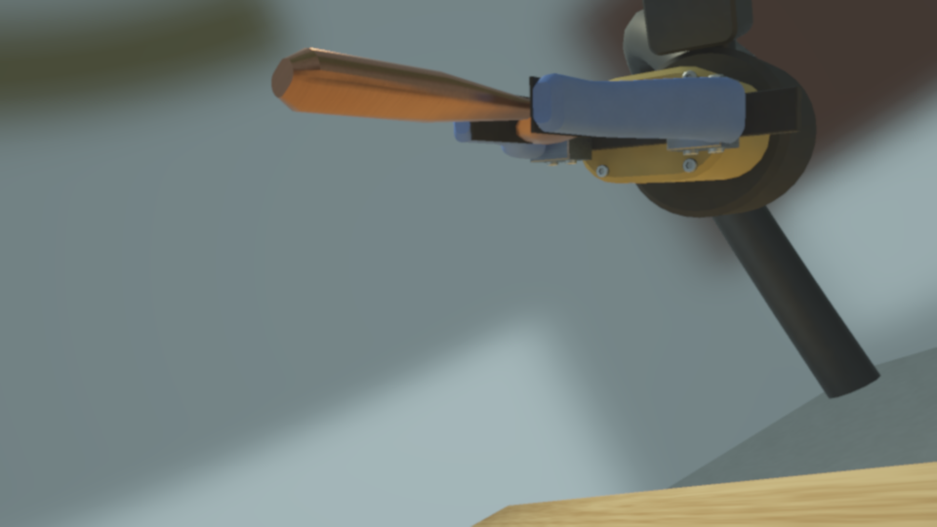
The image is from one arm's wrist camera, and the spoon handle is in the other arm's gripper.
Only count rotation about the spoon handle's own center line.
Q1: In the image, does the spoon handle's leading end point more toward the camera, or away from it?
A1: Toward

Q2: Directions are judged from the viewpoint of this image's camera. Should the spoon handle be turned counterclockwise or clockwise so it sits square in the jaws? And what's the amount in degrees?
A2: Clockwise, 32°

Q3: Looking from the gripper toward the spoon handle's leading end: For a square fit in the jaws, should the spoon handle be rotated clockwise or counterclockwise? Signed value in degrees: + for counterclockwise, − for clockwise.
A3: 32
